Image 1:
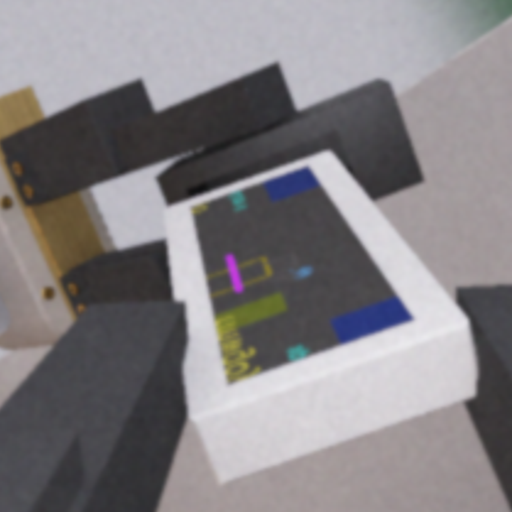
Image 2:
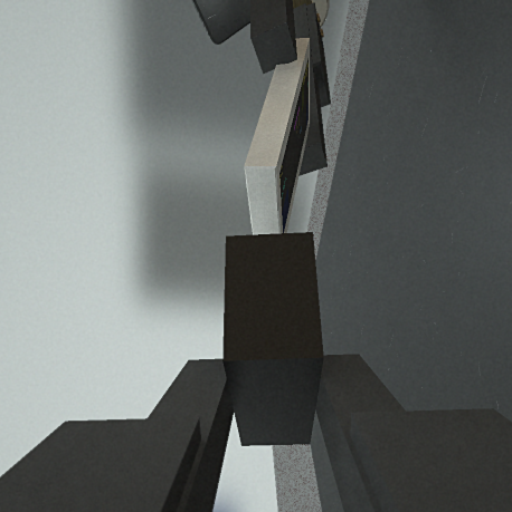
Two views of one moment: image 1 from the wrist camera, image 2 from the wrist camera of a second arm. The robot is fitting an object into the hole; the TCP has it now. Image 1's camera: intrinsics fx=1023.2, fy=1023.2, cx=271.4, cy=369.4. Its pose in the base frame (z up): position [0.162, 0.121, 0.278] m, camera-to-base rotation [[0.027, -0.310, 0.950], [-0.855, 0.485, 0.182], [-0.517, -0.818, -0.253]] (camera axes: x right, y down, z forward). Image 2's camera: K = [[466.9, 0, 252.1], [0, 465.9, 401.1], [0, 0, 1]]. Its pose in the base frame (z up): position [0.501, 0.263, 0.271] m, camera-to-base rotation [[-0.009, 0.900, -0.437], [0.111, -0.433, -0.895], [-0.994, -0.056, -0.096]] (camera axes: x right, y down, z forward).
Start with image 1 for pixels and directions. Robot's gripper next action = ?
Tilt the object's back end 9° to the left and 7° toward the top of the picture, pivoting on its leading end. Roll it 3° anticlockwise, as seen from its back end. Shift the object 2.2 mm to the right. Then guide it straight in.
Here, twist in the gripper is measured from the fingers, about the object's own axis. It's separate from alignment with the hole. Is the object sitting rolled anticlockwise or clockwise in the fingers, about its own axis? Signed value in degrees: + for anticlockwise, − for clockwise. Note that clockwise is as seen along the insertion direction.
14
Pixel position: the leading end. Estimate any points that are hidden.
(254, 203)
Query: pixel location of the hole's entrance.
(270, 185)
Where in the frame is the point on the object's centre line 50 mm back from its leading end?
(289, 286)
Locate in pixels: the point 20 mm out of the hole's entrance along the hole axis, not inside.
(267, 197)
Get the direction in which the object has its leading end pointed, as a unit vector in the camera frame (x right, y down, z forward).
[-0.13, -0.41, 0.90]
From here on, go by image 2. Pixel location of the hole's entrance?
(270, 291)
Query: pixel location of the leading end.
(264, 215)
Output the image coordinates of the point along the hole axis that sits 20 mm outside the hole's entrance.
(268, 244)
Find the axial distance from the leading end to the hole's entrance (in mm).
31.9 mm
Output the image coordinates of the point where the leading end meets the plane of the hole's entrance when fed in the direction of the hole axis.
(266, 287)
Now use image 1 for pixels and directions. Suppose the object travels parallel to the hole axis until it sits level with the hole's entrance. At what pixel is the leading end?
(261, 183)
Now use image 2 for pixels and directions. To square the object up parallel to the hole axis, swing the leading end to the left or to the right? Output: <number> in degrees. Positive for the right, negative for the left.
10
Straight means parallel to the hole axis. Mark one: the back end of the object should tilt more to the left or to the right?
left
